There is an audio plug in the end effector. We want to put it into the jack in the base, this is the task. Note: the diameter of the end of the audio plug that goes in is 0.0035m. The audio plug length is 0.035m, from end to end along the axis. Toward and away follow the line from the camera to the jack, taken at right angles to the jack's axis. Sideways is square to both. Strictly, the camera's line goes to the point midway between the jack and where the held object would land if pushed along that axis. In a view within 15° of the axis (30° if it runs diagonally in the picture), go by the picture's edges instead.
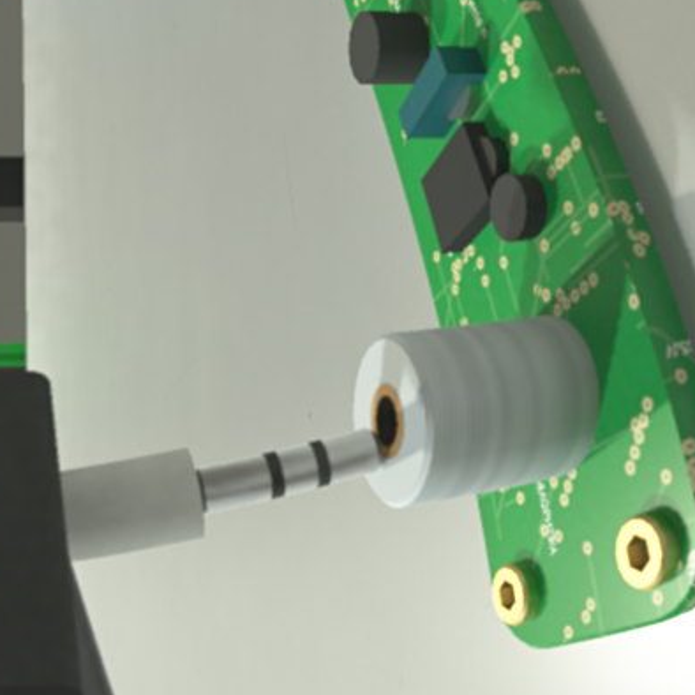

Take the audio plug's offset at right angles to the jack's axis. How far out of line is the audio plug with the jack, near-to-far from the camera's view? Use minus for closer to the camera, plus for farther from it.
+1.4 mm
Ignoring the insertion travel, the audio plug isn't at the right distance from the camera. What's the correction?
Bring it closer to the camera.
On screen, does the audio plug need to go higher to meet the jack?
Yes
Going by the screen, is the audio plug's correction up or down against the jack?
The correction is up on the screen.
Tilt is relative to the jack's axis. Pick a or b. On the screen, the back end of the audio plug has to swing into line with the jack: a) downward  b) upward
b
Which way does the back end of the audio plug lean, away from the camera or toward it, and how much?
Away from the camera, 7 degrees.
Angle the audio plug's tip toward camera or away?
away
